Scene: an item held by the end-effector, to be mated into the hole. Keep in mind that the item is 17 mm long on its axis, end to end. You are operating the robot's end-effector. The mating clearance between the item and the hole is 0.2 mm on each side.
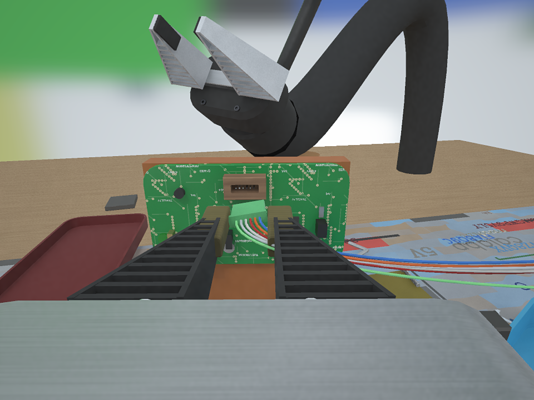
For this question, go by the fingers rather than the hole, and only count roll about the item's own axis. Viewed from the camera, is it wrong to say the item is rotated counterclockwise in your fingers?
No

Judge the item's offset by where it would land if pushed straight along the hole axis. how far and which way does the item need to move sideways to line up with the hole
3.6 mm left

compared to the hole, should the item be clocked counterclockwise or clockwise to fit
clockwise

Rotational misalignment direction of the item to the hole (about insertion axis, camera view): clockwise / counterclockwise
counterclockwise
